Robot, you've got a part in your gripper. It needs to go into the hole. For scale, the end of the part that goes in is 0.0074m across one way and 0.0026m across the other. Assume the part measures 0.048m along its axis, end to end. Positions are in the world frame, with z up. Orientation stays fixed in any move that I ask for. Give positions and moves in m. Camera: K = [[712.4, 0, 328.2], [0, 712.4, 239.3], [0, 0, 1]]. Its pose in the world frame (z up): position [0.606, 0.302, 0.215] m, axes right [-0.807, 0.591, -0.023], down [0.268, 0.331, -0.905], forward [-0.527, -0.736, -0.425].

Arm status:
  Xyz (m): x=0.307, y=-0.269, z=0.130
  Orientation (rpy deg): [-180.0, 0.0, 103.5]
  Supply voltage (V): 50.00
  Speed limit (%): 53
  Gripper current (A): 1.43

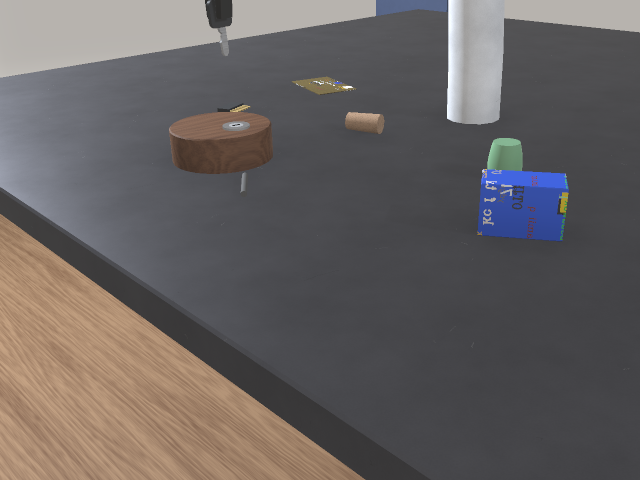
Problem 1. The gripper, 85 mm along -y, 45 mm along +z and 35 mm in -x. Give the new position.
x=0.272, y=-0.354, z=0.175
